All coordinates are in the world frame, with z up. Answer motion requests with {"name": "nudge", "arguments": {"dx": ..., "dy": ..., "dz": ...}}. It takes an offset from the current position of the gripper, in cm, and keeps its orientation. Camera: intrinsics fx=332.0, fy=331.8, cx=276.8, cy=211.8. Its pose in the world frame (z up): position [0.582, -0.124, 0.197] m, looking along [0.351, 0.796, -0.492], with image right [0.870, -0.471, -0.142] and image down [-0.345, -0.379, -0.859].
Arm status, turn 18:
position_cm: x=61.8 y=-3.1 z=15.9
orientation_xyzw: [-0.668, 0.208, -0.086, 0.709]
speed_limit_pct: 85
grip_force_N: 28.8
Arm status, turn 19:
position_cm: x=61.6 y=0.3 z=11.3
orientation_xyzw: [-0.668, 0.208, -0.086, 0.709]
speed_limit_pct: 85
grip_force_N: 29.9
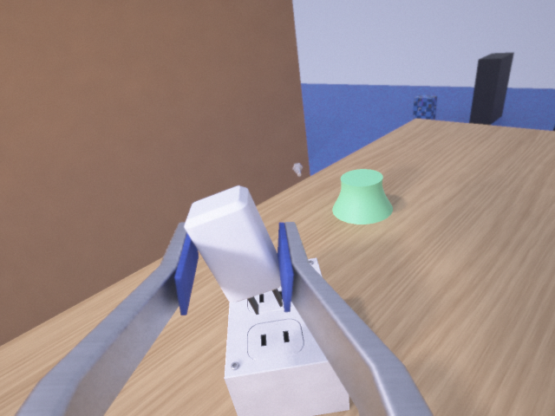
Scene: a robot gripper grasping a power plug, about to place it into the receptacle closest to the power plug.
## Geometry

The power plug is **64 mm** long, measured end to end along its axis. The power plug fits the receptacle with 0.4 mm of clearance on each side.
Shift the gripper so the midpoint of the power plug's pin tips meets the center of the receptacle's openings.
{"name": "nudge", "arguments": {"dx": 0.0, "dy": 0.4, "dz": -2.8}}
